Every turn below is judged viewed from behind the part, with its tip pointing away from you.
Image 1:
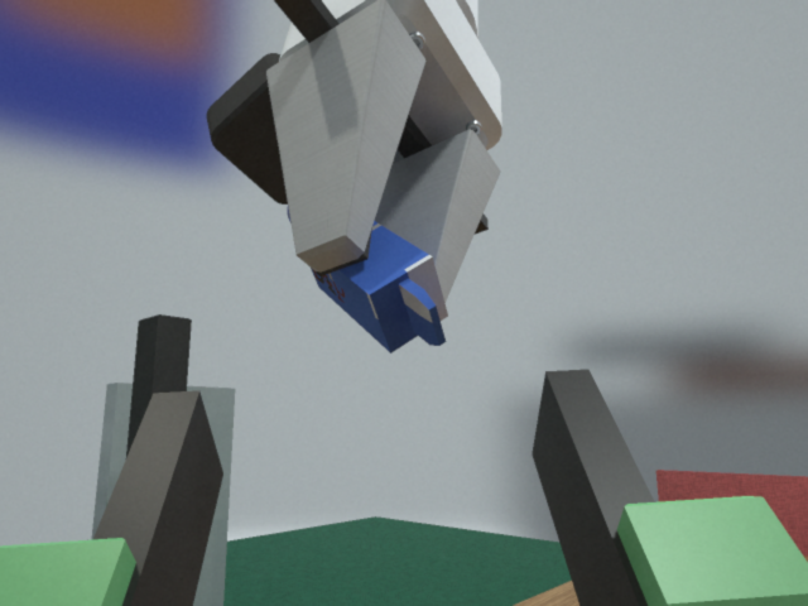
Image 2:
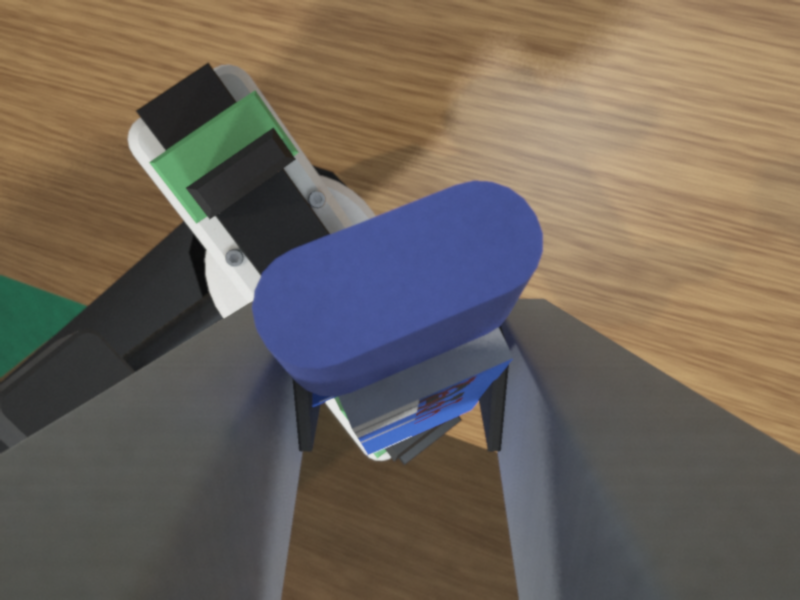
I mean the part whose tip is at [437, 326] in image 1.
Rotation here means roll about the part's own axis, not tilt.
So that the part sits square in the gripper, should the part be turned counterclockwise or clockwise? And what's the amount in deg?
clockwise, 24°
